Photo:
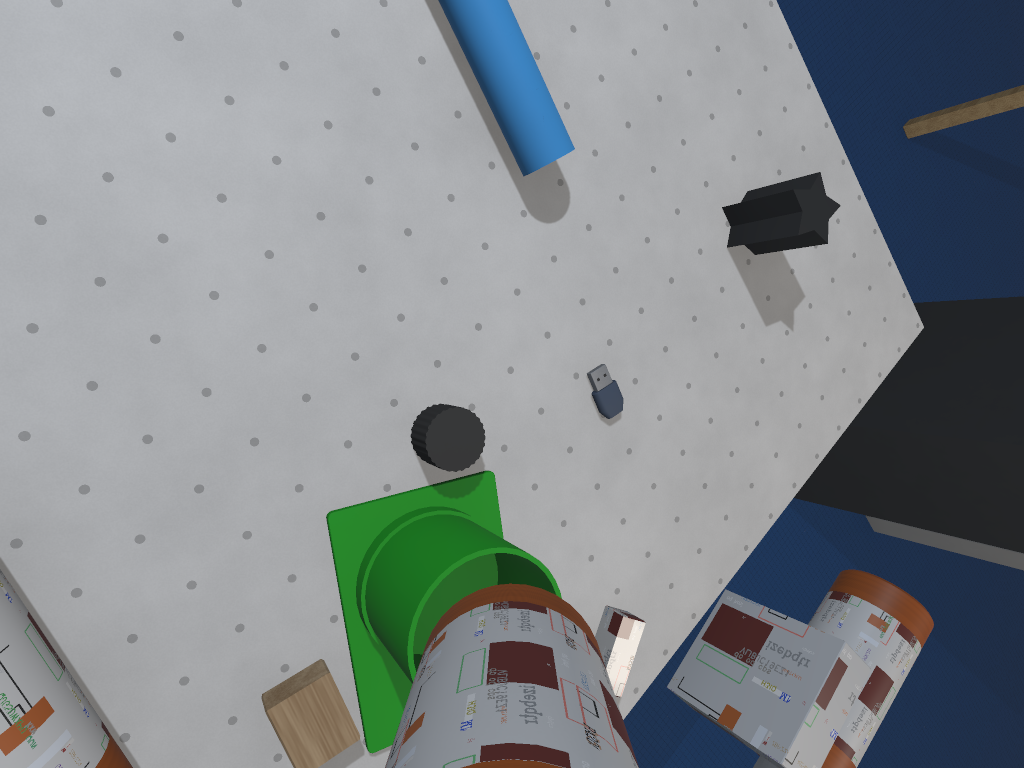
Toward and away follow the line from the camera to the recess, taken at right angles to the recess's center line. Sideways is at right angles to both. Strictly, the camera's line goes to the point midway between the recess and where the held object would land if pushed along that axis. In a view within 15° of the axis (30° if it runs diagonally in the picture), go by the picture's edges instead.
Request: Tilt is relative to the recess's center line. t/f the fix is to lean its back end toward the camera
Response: false

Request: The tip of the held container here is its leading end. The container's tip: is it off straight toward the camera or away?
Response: Away, by 22°.

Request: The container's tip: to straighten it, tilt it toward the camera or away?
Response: Toward, by 22°.

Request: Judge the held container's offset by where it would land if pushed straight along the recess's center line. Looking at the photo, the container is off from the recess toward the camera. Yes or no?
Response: Yes

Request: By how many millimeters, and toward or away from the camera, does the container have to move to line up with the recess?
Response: 10 mm away from the camera.

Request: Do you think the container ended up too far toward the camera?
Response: Yes

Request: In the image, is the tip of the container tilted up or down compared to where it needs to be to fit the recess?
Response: up

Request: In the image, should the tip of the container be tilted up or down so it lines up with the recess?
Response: down

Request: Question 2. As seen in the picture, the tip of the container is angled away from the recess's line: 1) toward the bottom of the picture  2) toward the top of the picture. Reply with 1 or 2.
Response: 2
